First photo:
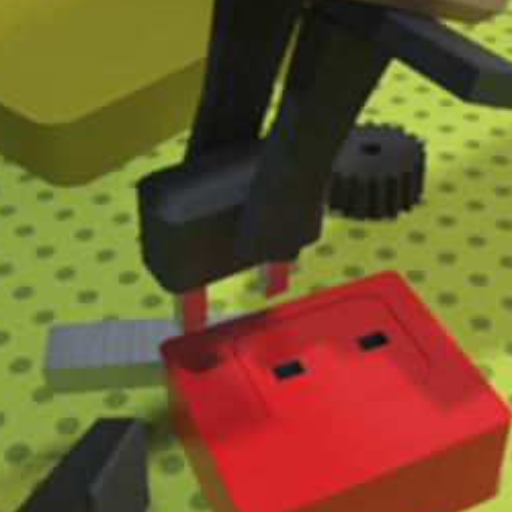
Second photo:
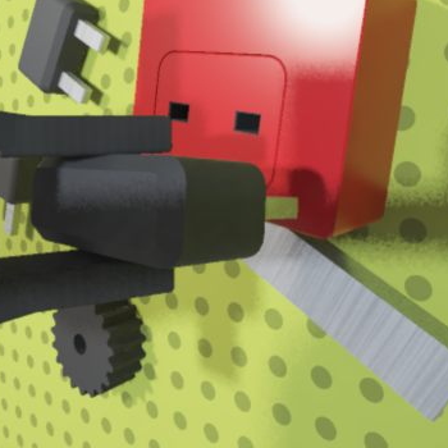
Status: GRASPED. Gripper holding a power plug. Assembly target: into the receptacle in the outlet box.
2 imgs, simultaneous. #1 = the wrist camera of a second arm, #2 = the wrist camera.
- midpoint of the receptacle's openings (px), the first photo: (331, 354)
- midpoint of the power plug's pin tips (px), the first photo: (232, 308)
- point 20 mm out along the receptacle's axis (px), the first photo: (331, 291)
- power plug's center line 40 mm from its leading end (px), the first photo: (235, 171)
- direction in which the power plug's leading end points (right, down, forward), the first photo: [-0.12, 0.70, 0.71]
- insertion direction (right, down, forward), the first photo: [-0.02, 0.74, 0.67]
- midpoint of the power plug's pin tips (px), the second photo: (241, 202)
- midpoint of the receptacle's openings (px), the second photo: (210, 117)
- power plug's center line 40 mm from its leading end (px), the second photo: (95, 203)
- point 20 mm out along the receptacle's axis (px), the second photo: (155, 115)
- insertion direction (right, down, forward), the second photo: [0.68, -0.01, 0.73]
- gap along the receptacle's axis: 7.6 mm
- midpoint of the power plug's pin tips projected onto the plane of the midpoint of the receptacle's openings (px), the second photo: (260, 199)
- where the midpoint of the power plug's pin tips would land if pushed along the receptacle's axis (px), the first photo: (235, 331)
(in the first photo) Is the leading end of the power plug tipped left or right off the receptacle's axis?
left
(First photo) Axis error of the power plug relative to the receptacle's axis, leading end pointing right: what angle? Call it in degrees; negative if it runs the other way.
-5
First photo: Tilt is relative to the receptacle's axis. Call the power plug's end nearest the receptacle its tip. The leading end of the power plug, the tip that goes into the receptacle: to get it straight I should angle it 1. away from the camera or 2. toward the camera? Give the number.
2
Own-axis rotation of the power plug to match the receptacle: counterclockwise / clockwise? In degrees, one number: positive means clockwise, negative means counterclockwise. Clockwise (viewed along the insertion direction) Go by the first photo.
+10
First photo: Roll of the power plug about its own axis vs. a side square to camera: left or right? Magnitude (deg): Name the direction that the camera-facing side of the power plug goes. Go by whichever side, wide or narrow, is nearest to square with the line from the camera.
right, 32 deg
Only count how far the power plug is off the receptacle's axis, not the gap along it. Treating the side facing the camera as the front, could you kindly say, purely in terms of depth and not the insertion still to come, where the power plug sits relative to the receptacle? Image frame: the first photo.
Behind it
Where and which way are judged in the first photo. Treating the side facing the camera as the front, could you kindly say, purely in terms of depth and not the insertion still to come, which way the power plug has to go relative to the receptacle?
Toward the front
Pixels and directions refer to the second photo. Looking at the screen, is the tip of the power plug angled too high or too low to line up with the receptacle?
Too low
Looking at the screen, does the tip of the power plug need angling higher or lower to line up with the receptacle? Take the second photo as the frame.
Higher
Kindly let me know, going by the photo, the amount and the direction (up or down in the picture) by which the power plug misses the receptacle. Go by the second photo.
Down, 20.6 mm
